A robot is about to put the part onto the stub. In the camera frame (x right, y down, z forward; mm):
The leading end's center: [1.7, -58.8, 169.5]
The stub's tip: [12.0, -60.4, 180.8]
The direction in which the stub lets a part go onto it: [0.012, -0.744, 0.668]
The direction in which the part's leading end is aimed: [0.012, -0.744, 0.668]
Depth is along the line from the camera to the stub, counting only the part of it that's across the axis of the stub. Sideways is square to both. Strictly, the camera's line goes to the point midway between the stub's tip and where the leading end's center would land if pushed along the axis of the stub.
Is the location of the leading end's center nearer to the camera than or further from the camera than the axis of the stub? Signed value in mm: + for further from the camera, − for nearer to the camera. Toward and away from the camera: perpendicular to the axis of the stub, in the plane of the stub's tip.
-7.9
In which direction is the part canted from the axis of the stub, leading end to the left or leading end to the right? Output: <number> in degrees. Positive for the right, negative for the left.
0.0
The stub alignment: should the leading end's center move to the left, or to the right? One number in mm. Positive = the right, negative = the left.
9.8
